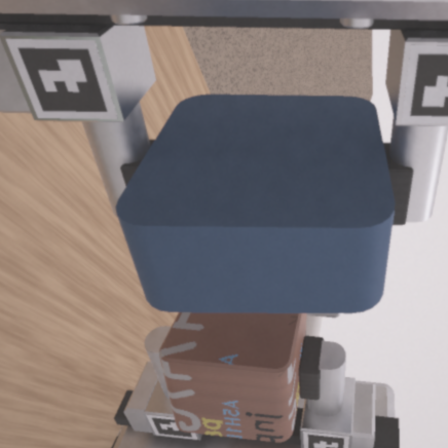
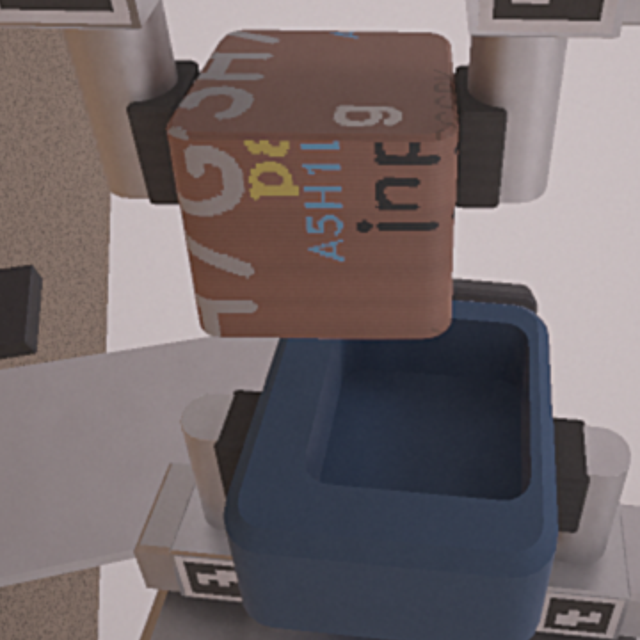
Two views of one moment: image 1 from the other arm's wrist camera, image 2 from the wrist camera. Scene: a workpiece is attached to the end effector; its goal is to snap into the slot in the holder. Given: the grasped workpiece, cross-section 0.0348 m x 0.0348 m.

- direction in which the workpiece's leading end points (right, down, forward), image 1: [0.03, -0.86, -0.51]
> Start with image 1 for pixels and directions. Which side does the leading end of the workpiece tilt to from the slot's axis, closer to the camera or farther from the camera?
farther
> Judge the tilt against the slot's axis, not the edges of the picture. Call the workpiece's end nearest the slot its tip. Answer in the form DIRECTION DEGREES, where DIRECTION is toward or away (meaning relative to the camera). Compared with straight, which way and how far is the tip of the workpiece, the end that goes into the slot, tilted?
away 5.3
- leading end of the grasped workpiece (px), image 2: (335, 262)
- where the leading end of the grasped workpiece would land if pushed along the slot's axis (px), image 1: (227, 241)
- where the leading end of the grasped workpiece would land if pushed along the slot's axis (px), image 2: (343, 379)
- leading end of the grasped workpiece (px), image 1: (239, 313)
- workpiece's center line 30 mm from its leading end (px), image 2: (326, 85)
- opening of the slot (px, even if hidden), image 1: (287, 237)
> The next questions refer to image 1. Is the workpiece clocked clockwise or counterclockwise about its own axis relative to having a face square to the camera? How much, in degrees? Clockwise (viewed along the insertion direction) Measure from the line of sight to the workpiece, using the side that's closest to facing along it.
counterclockwise, 19.3 degrees
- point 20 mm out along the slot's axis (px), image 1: (290, 290)
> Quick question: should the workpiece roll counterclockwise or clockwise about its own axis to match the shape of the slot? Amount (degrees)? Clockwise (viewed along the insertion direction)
clockwise, 5.7 degrees
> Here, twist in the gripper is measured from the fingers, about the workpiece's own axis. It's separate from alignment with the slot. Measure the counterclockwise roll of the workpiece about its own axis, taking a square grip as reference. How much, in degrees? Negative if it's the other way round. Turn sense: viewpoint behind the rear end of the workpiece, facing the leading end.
0.0
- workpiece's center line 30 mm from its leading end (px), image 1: (245, 381)
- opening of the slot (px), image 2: (425, 394)
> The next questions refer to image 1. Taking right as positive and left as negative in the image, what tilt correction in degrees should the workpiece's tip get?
-2.0°
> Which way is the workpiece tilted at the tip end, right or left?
Right
